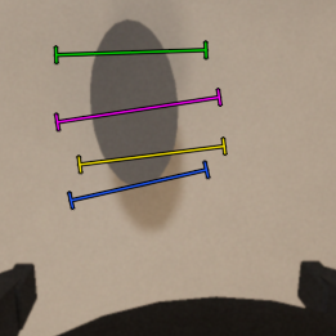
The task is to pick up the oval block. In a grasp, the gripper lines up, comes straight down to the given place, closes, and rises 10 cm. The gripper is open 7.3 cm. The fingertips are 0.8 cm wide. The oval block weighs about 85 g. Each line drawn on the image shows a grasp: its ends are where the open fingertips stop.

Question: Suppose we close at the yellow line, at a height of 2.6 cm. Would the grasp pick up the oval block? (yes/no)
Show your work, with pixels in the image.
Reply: Open fingertips: (79, 164) and (224, 146)
Way in: clear.
The fingers overlap it by 1.6 cm from their tips.
Width at the pads: 3.1 cm
Once gripped, the pads press on it about 20° from head-on.
Weight: about 85 g
Center of mass: (134, 105), 2.5 cm horizontally from the middle of where it's gripped
The pads can hold that.
Answer: yes
